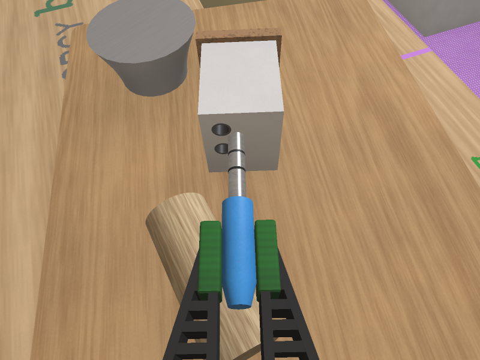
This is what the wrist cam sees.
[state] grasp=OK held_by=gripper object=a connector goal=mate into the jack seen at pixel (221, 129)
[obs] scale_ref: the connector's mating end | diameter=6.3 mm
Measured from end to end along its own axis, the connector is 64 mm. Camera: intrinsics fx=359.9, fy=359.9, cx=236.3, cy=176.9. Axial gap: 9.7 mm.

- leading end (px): (236, 135)
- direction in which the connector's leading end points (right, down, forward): [-0.02, -0.85, 0.52]
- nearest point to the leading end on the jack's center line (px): (221, 148)
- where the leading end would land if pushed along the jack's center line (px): (235, 116)
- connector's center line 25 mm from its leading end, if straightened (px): (237, 191)

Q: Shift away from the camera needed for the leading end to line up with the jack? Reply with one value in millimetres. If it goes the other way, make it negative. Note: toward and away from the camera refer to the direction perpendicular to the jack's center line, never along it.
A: 8

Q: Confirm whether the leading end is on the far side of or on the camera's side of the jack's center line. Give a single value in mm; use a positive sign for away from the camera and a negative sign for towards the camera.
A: -8
